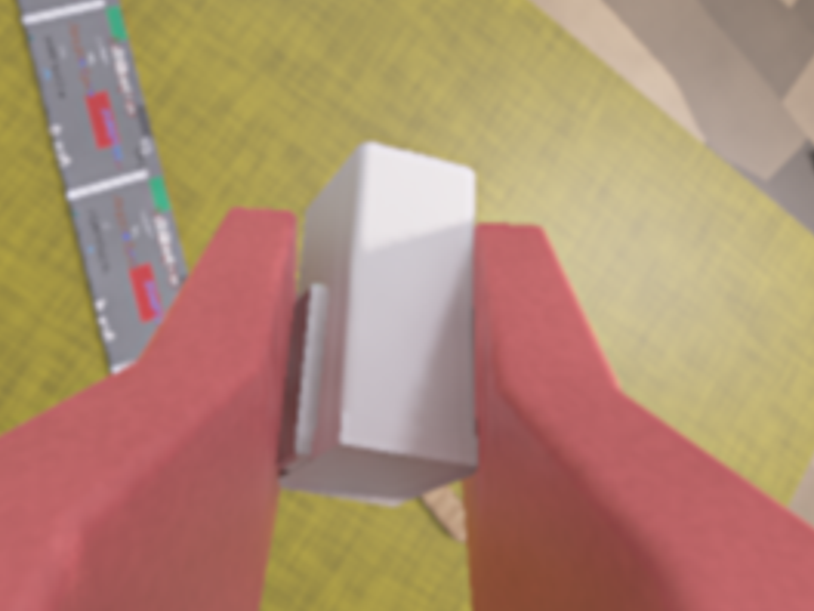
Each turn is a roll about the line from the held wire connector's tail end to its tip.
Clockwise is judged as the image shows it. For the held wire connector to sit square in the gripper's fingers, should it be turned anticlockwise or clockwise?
anticlockwise
